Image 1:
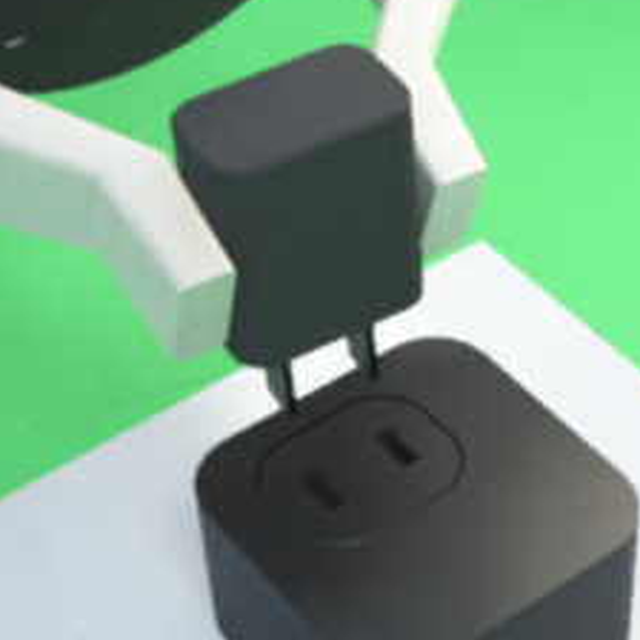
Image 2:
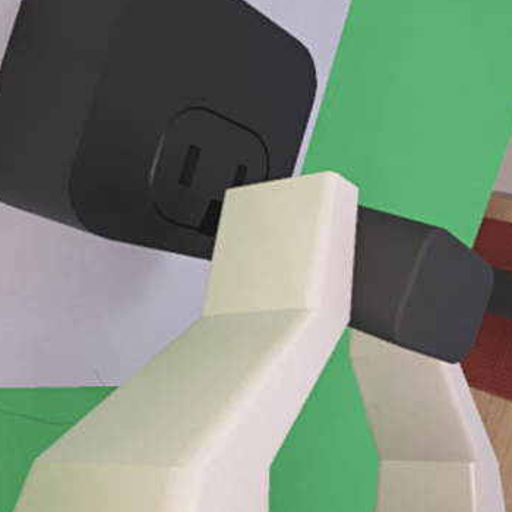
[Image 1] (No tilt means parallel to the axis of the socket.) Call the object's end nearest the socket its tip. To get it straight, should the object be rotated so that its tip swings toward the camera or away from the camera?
Away from the camera
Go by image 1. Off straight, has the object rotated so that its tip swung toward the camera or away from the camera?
Toward the camera
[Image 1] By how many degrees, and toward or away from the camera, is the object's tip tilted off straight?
2 degrees, toward the camera.
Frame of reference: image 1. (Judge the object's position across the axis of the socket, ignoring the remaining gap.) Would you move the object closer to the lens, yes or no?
Yes
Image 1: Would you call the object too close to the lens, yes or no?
No
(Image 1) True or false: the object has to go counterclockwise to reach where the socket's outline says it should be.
True.
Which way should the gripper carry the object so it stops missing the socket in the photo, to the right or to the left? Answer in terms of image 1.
It should carry it to the right.
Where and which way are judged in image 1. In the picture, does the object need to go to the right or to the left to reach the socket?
It needs to go to the right.
